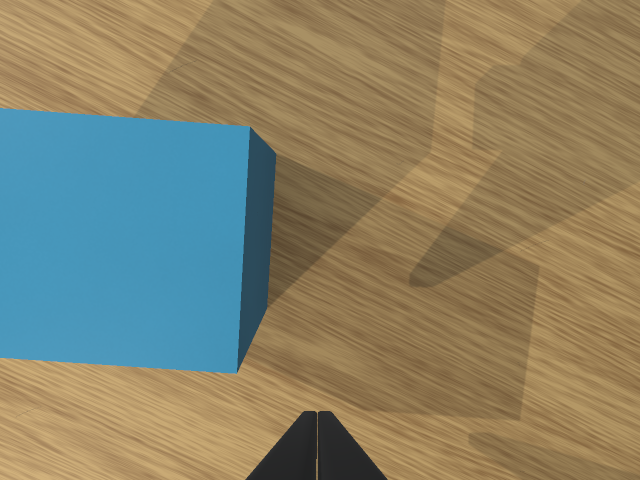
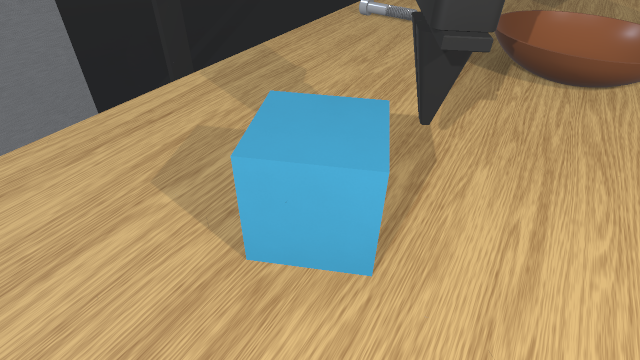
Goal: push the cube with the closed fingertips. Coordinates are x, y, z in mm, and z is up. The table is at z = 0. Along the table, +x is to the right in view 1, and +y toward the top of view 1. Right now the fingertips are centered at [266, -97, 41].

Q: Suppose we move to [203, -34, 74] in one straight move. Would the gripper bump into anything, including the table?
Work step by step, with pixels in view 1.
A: Path of the gripper's tip: [317, 417] to [49, 235]
Height above the table: 41 mm to 74 mm
After 30 mm, a finger hits the cube at [234, 373].
Answer: Yes.
